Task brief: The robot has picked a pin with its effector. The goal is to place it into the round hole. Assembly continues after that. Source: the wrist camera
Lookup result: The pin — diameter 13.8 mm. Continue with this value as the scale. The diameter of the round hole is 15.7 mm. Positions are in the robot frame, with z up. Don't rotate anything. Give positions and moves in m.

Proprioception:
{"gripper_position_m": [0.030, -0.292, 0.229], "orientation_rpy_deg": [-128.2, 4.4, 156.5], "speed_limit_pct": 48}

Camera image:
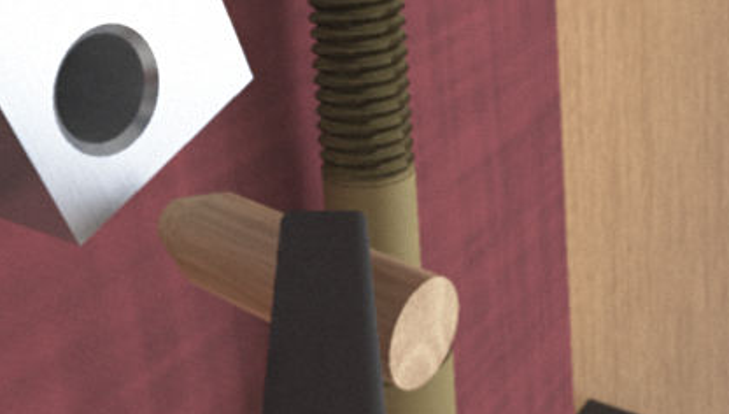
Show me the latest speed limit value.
48%
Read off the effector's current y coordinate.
-0.292 m
